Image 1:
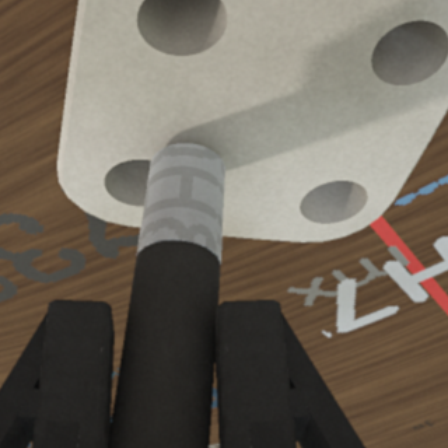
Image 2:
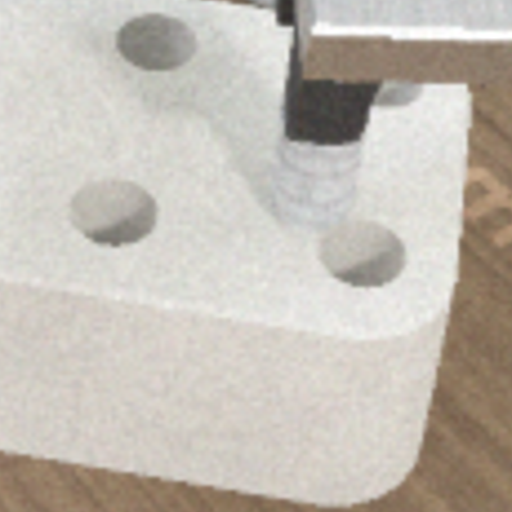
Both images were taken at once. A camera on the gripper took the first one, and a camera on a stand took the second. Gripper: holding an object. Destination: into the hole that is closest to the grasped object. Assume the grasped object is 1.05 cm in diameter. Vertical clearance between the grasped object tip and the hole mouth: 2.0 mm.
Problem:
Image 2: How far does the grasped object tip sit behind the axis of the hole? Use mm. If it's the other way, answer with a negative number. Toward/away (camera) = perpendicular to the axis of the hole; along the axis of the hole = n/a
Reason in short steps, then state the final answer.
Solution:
Image 2: tip at [310, 198], hole at [362, 252]
Image 1: tip at [187, 167], hole at [140, 183]
Let g be the gap along the axis, d the offset away from image 2's camera, and s the offset to the right in image 2
s ≈ -7.3 mm
In image 2 it looks 5.2 mm out along the axis: 0.67 g + 0.74 d + 0.01 s = 5.2
In image 1 it looks 6.5 mm across the axis (right is positive): 0.99 d - 0.16 s = 6.5
Solving: g = 1.9 mm, d = 5.4 mm
Answer: 5.4
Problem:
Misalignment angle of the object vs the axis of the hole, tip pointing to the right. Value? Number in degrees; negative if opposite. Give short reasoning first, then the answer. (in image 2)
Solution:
Tip at [310, 198]
10 mm back along its center line: [319, 146]
If it were straight, that would be at [319, 140]
The difference has a component of 1.1 px to the right
At about 8.34 px/mm, that's 1.1 / 8.34 = 0.1 mm
Its back end leans asin(0.1 / 10) = 1° that way, so its tip points to the left
Answer: -1
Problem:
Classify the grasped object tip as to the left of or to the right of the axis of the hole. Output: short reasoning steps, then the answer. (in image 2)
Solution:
Tip at [310, 198], hole at [362, 252]
Gap along the axis ≈ 2.0 mm
Pushed straight in, it lands at [308, 209]
Its miss has a component of 59.9 px to the left
Scale that way ≈ 8.22 px/mm
Offset = 59.9 / 8.22 = 7.3 mm
Answer: left
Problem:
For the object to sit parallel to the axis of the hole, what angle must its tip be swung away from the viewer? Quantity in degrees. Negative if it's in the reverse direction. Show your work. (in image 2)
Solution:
If it were straight, the object would be seen about 43° from end-on
It's seen about 38° from end-on
Its back end leans 43 - 38 = 5° toward the viewer, so its tip points away from the viewer
Answer: -5
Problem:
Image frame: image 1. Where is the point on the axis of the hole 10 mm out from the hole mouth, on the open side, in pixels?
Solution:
[139, 238]
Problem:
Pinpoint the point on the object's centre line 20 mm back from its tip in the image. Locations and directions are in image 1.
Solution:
[175, 287]
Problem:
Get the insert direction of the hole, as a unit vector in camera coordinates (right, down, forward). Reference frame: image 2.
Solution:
[-0.10, 0.83, 0.55]
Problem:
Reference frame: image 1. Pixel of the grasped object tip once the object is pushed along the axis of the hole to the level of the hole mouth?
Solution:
[187, 156]
